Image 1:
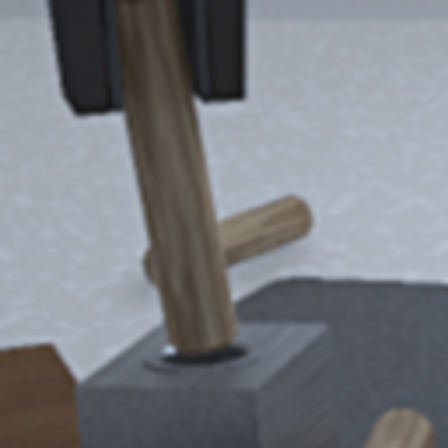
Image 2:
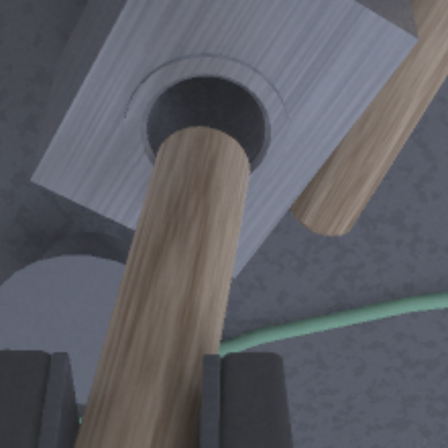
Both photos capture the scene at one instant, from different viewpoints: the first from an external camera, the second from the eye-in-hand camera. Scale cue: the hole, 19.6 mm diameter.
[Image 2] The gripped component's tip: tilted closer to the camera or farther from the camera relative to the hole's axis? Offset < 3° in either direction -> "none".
none
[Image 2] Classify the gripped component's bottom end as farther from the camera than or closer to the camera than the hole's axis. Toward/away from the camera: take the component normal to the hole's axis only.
Farther
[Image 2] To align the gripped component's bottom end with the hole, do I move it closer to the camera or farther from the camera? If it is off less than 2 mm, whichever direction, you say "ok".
Closer
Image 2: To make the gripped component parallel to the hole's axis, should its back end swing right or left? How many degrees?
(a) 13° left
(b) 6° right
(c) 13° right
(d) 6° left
b
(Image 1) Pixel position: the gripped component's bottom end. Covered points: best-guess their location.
(204, 345)
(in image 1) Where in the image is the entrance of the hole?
(203, 353)
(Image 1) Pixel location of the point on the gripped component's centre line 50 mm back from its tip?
(162, 125)
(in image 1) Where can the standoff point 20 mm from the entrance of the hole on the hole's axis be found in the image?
(196, 265)
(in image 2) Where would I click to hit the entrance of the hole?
(205, 134)
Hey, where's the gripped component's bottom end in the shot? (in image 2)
(203, 163)
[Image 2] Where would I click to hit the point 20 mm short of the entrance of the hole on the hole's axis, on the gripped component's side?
(202, 205)
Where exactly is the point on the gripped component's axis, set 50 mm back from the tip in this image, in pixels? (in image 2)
(155, 372)
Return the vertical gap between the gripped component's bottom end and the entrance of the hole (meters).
0.0026 m
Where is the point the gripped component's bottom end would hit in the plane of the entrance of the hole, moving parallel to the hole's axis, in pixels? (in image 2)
(204, 154)
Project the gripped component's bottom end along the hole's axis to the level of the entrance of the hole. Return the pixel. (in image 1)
(205, 357)
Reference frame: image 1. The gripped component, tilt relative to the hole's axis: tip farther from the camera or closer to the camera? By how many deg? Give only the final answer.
Farther, 1°
